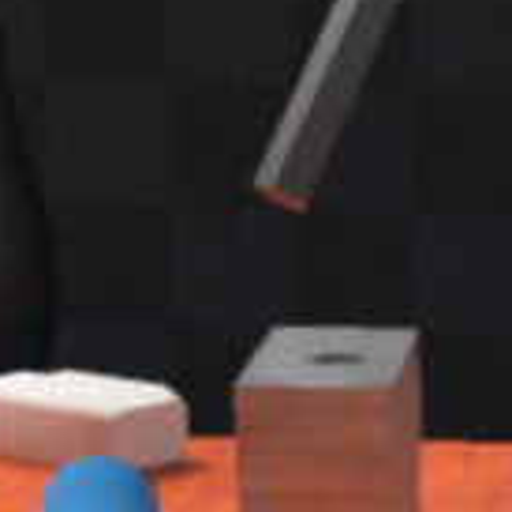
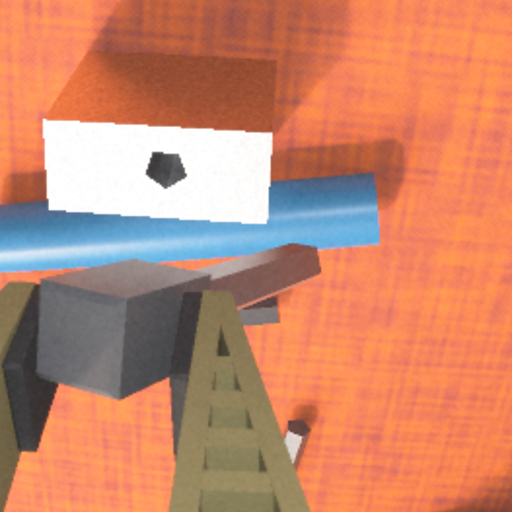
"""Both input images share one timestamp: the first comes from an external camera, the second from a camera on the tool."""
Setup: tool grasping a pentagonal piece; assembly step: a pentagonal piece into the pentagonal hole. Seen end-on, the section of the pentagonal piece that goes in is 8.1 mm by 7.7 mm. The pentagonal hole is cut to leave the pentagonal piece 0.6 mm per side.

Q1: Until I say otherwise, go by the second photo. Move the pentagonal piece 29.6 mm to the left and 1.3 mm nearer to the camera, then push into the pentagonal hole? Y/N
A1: No. Tilt the pentagonal piece's tail end 24 degrees to the right and 22 degrees further from the camera, pivoting on its tip. Then make that move, and guide it straight in.
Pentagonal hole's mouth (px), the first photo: [335, 359]
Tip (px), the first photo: [281, 198]
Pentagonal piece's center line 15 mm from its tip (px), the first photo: [325, 100]
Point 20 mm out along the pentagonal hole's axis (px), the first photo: [332, 222]
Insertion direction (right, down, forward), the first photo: [-0.03, 0.96, 0.26]
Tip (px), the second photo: [302, 262]
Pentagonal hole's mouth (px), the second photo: [165, 169]
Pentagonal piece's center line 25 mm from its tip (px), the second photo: [250, 281]
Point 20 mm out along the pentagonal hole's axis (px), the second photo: [152, 215]
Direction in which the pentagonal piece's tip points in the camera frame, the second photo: [0.36, -0.01, 0.93]
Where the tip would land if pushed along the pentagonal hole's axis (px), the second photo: [301, 193]
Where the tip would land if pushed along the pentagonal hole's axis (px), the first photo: [286, 396]
